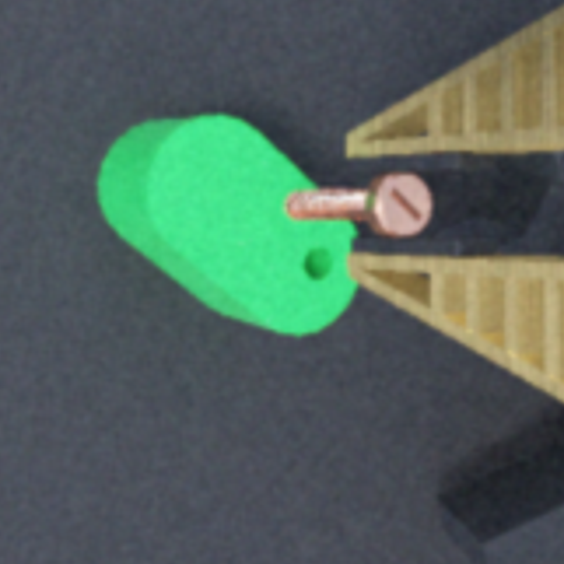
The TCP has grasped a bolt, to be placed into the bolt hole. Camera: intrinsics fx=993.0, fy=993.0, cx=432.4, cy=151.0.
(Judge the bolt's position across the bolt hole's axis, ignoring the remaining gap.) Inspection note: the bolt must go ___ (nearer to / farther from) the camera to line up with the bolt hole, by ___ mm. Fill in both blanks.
Farther from, 6.5 mm

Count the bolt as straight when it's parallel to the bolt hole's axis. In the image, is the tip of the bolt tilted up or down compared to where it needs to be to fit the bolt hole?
down

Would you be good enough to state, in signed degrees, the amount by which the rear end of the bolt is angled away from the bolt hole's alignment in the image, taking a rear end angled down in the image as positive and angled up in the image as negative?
-3°

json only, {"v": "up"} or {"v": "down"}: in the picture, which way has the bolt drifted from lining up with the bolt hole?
{"v": "up"}

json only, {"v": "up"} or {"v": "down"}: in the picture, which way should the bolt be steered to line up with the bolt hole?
{"v": "down"}
